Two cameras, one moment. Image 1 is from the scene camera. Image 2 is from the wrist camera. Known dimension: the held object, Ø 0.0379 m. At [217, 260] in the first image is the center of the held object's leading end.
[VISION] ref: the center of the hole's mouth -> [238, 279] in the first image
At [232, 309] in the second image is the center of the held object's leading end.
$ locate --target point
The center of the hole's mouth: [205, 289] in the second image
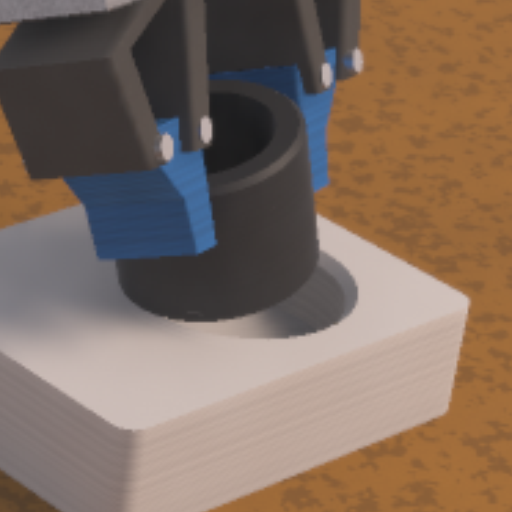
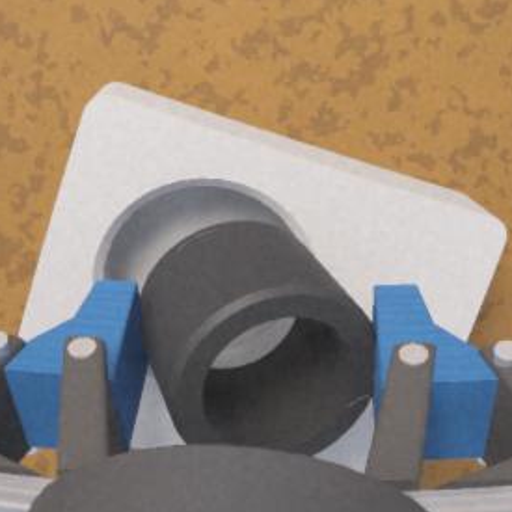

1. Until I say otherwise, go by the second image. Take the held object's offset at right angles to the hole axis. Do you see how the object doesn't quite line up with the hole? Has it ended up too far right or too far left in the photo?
It's ended up too far right.

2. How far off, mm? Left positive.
-4.9 mm

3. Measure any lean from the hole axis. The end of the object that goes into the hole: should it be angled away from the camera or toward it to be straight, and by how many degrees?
Away from the camera, 9°

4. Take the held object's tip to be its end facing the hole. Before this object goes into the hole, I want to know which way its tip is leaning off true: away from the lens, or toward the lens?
Toward the lens

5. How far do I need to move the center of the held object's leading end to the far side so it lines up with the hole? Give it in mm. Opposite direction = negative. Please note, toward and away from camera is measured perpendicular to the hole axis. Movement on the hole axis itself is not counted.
-2.8

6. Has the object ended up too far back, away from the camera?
Yes

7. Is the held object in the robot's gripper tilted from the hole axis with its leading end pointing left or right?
Left

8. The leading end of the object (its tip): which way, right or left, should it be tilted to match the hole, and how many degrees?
Right, 13°
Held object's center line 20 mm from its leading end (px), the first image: [205, 171]
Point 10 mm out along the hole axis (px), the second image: [206, 306]
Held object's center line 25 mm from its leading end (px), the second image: [274, 377]
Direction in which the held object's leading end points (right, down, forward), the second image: [-0.37, -0.20, 0.91]
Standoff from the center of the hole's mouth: 5.3 mm
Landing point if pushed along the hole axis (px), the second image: [231, 300]
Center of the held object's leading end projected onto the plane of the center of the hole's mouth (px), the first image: [214, 285]
